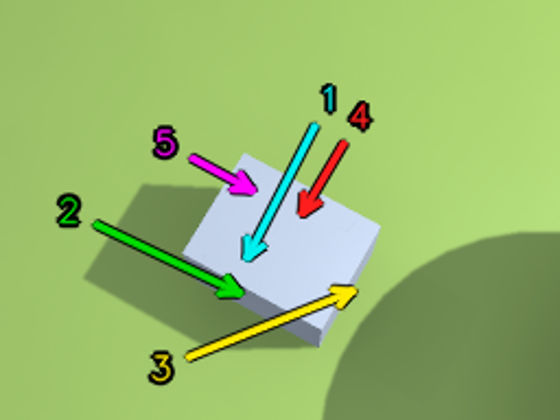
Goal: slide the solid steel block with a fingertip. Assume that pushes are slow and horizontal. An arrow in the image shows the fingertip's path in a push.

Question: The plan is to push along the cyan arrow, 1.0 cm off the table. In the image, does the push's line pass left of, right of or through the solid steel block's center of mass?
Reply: Left of it

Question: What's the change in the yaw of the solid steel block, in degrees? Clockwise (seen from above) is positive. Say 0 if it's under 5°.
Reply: -48
